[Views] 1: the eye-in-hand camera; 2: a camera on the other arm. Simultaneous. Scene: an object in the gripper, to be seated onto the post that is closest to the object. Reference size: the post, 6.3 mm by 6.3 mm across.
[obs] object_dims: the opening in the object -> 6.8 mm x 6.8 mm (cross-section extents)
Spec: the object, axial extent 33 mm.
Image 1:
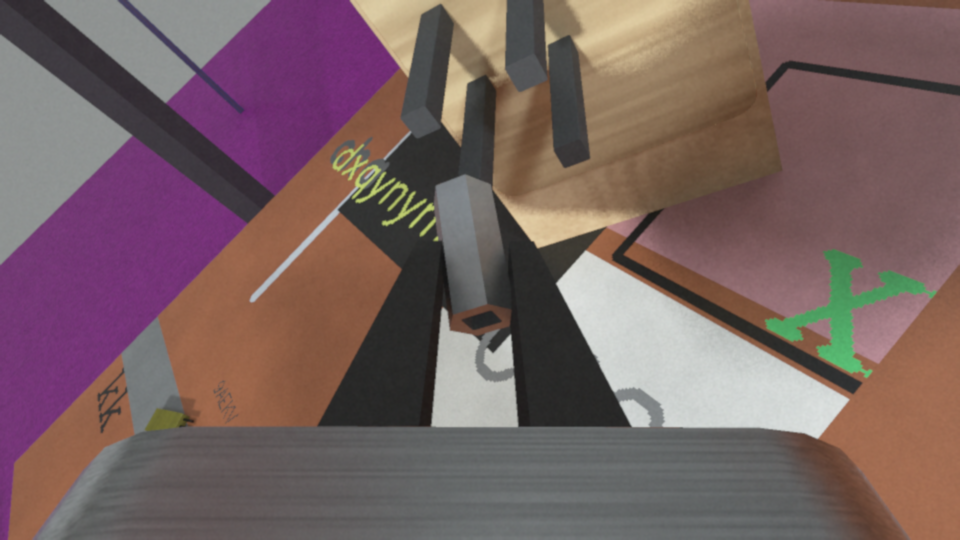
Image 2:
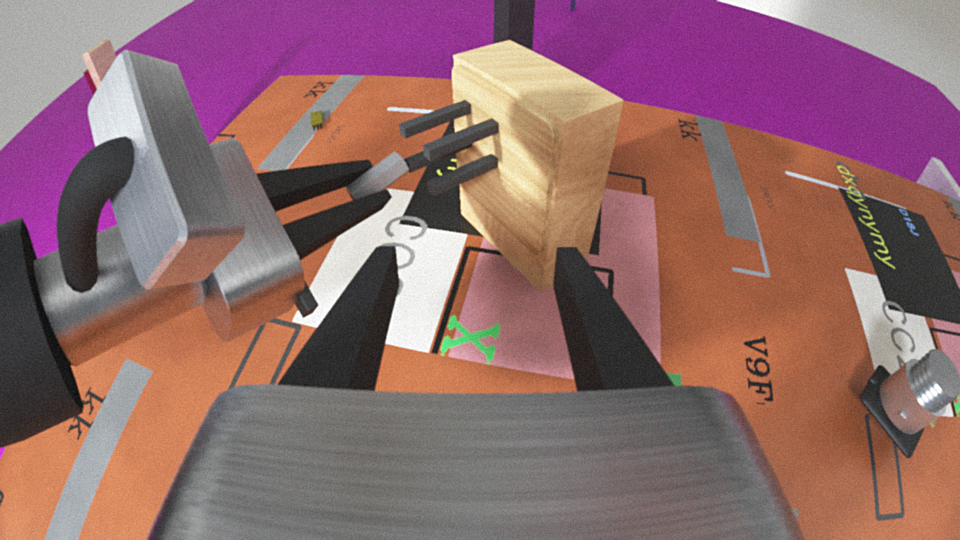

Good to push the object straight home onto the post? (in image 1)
Not yet. Tilt the object's rear end 11 degrees left and 6 degrees towards the camera, pivoting on its leading end. Turn it 7 degrees counterclockwise, as seen from its rear end. Move the object 3.1 mm right and 0.8 mm away from the camera. Then push it straight on.
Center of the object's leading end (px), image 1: (461, 194)
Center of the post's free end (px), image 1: (474, 191)
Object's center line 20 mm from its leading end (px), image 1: (473, 267)
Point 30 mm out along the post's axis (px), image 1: (468, 295)
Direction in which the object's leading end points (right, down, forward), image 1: [-0.14, -0.85, 0.50]
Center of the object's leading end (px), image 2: (401, 162)
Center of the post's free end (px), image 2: (407, 165)
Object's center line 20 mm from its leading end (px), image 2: (372, 183)
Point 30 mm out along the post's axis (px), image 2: (357, 188)
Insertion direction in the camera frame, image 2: [0.81, -0.45, 0.36]
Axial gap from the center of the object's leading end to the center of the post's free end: 2.0 mm
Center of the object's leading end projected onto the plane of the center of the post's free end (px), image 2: (404, 160)
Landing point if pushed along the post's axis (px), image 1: (462, 187)
